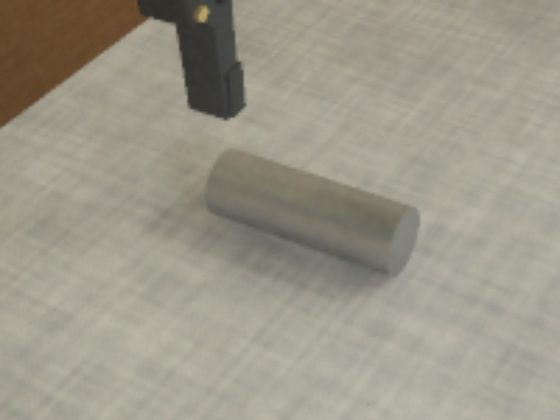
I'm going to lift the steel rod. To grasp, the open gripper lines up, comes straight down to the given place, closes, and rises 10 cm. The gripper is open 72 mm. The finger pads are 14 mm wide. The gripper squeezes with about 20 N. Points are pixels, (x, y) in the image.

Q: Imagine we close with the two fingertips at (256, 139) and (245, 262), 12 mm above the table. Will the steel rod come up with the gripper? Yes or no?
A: Yes
